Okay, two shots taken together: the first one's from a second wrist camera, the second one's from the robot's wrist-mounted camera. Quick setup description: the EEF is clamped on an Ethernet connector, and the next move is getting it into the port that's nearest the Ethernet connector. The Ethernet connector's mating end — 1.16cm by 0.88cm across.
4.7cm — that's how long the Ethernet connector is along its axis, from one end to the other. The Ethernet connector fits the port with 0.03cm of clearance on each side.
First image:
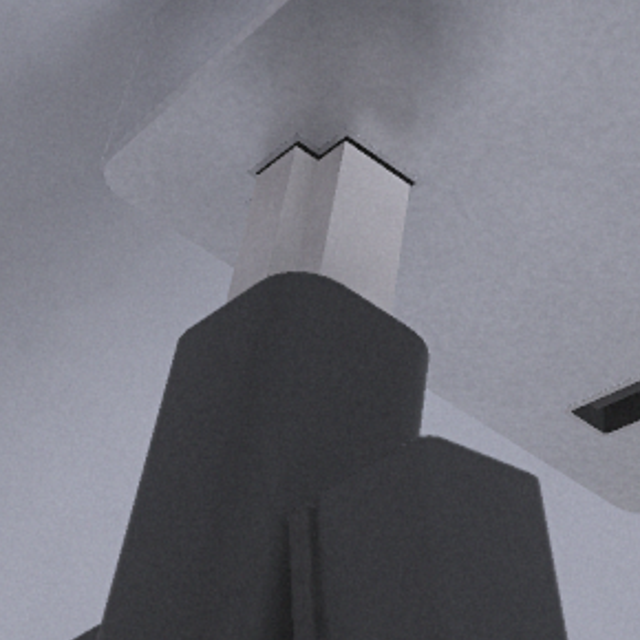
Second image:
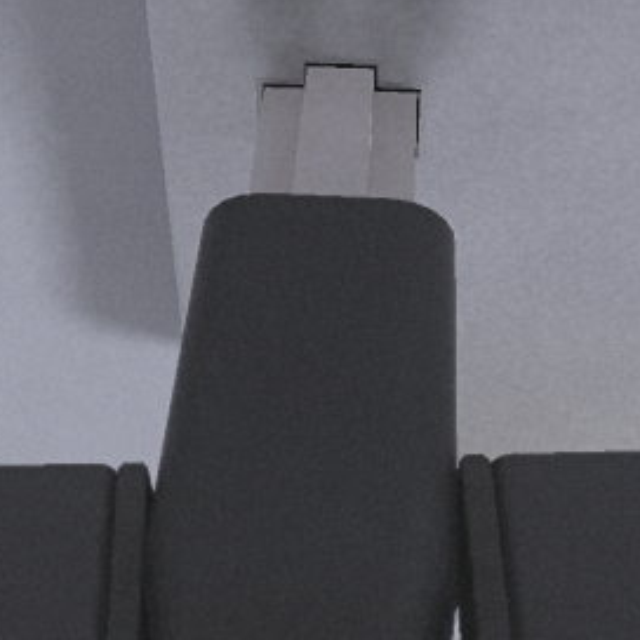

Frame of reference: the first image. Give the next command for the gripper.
It's lined up and straight, so guide it straight in.
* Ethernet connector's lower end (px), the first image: (330, 194)
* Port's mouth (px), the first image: (332, 194)
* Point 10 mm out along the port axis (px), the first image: (312, 291)
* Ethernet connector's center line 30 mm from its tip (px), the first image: (263, 532)
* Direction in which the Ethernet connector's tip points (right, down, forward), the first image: [0.20, -0.73, 0.65]
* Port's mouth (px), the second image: (341, 120)
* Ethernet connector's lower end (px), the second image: (340, 120)
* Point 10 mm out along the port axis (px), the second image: (333, 211)
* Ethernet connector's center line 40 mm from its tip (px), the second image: (300, 591)
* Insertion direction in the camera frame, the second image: [0.10, -0.64, 0.77]
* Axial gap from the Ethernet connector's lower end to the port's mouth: 0.2 mm
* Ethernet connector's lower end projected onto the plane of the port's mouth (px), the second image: (340, 119)
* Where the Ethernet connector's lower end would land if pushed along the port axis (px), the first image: (330, 193)
